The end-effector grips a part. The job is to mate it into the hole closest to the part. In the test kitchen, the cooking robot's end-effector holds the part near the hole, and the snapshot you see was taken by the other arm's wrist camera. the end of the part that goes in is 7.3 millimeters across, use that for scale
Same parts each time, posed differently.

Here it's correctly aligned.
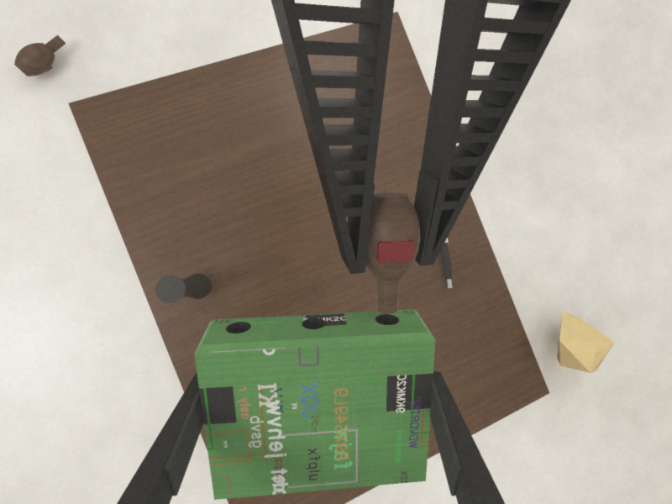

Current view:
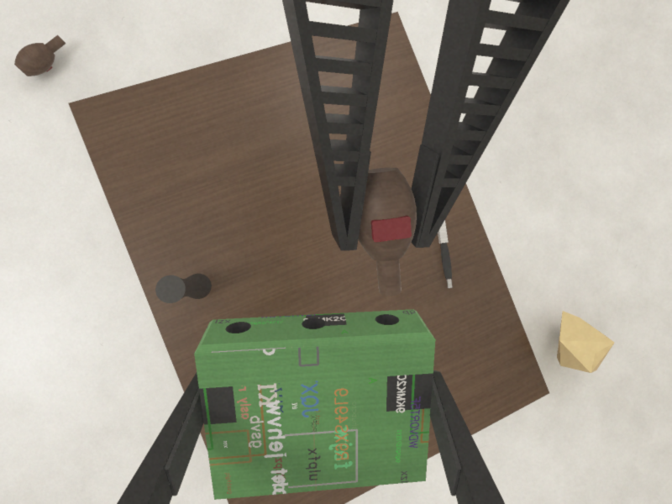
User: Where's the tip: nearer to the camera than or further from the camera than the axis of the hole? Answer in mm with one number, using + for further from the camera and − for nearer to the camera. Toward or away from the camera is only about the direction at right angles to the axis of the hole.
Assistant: -4.1

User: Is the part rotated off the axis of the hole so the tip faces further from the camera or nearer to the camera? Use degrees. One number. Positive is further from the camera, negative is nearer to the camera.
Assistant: 2.2
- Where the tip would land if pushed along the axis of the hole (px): (389, 325)
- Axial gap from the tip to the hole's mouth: 12.1 mm

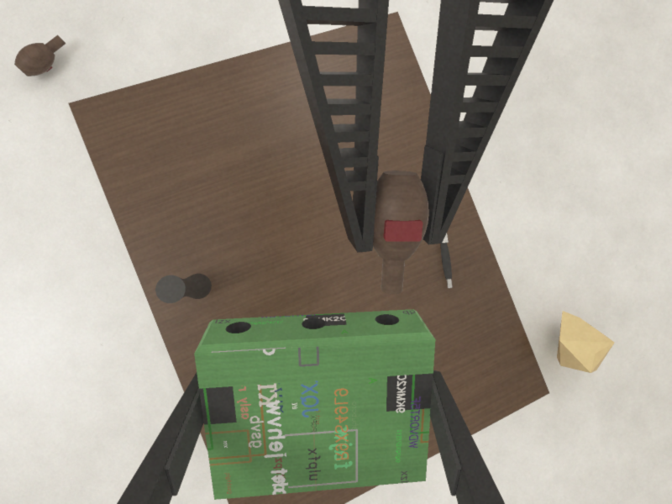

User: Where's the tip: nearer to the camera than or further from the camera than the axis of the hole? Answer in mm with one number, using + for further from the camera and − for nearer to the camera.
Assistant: 0.5

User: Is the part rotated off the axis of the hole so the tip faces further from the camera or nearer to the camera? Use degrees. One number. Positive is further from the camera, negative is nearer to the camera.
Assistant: 2.2
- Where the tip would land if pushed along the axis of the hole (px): (390, 319)
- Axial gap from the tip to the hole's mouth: 10.7 mm
